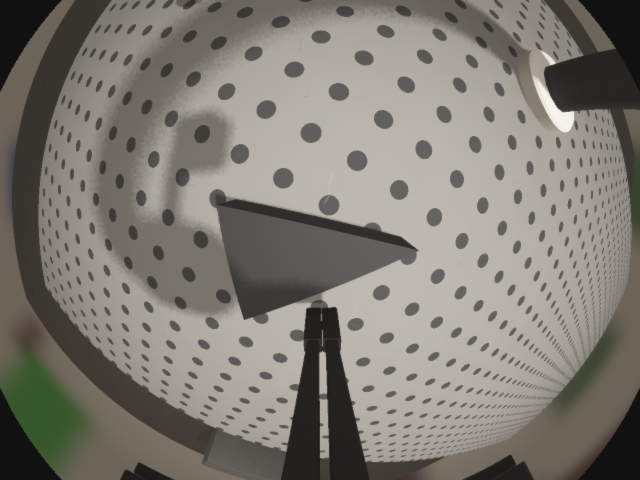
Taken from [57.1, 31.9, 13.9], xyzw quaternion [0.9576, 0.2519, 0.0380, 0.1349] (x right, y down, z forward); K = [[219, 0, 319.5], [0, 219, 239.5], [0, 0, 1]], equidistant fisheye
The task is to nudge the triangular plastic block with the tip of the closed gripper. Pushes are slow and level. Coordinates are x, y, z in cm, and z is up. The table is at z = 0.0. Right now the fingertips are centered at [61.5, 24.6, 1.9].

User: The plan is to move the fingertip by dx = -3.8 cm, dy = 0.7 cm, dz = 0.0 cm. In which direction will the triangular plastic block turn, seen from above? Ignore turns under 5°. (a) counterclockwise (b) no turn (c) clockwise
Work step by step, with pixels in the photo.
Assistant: The push goes from [321, 313] to [274, 280].
In the photo, it goes mostly left.
The center of mass is at [293, 254].
The push's line passes below the center of mass.
Pushing left, below the center of mass, turns it clockwise.
Answer: c
